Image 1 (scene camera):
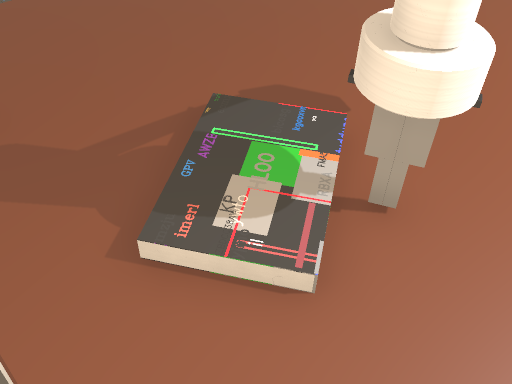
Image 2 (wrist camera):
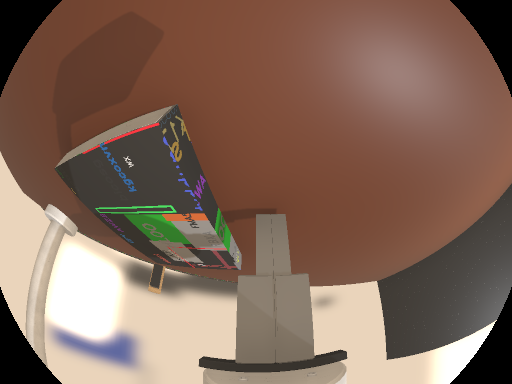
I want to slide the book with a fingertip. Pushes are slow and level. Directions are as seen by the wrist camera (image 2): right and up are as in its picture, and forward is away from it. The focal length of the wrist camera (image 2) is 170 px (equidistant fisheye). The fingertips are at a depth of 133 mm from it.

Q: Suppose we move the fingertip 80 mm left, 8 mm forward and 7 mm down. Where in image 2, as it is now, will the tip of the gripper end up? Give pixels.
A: [179, 220]

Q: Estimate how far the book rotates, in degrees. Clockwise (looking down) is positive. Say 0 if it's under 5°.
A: 0

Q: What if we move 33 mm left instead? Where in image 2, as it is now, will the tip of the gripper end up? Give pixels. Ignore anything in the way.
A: [228, 216]
